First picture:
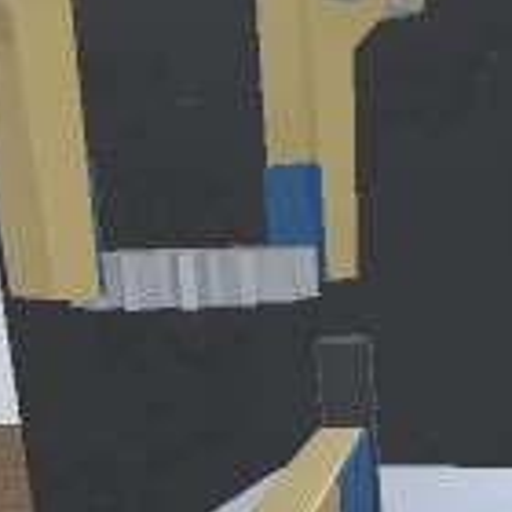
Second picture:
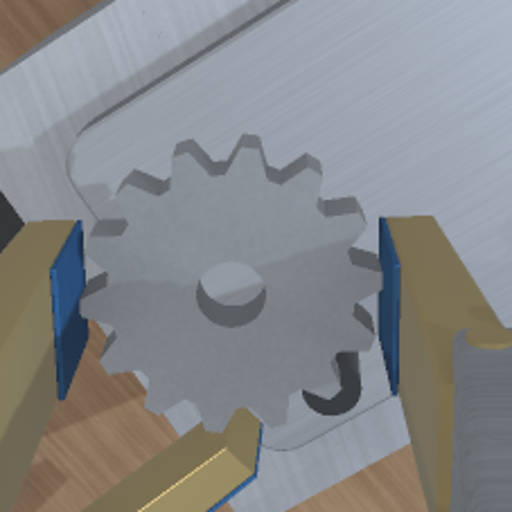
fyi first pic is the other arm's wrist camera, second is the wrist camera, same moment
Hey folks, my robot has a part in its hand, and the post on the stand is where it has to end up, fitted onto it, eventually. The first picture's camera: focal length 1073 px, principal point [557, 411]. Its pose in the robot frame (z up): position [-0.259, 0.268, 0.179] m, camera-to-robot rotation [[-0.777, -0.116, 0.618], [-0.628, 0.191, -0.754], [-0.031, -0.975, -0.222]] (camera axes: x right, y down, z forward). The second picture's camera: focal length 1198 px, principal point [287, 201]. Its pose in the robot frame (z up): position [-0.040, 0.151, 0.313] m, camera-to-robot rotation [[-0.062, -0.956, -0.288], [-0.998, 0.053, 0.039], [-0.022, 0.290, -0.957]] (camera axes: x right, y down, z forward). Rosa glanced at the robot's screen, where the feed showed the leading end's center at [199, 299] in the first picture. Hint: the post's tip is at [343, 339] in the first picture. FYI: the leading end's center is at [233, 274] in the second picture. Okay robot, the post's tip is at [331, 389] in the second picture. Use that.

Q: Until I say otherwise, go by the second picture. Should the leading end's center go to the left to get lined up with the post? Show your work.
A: Leading end at [233, 274], post at [331, 389]
Gap along the axis ≈ 7.1 mm
Pushed straight on, it lands at [236, 257]
Its miss has a component of 103.3 px to the left
Scale that way ≈ 6.86 px/mm
Offset = 103.3 / 6.86 = 15.1 mm
Answer: No
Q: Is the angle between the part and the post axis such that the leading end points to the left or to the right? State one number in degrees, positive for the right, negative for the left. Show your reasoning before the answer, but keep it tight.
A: Leading end at [233, 274]
10 mm back along its center line: [230, 300]
If it were straight, that would be at [228, 301]
The difference has a component of 2.6 px to the right
At about 7.71 px/mm, that's 2.6 / 7.71 = 0.3 mm
Its back end leans asin(0.3 / 10) = 2° that way, so its leading end points to the left
Answer: -2
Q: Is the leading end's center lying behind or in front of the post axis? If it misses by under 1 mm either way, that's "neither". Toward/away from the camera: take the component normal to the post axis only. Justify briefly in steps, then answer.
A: The second picture: leading end at [233, 274], post at [331, 389]
The first picture: leading end at [199, 299], post at [343, 339]
Let g be the gap along the axis, d the offset away from the second picture's camera, and s the offset to the right in the second picture
s ≈ -15.1 mm
In the second picture it looks -15.9 mm out along the axis: 0.43 g + 0.9 d + 0.09 s = -15.9
In the first picture it looks 8.3 mm out along the axis: 0.99 g - 0.12 d + 0.08 s = 8.3
Solving: g = 7.2 mm, d = -19.6 mm
Answer: In front
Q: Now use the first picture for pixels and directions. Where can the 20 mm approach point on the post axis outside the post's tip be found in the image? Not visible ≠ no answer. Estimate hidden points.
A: [333, 218]
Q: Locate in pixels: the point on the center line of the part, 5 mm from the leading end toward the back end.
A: [197, 269]
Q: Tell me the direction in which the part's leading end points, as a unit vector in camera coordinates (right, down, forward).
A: [0.02, 0.98, 0.18]
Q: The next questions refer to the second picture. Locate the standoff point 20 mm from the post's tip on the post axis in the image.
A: [333, 455]
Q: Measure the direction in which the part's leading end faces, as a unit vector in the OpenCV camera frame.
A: [-0.01, -0.27, 0.96]
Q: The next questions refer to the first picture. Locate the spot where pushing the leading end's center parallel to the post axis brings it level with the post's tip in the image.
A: [204, 340]
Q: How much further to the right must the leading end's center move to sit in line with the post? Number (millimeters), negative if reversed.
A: 22.7
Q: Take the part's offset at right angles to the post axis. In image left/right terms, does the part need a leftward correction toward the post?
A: No
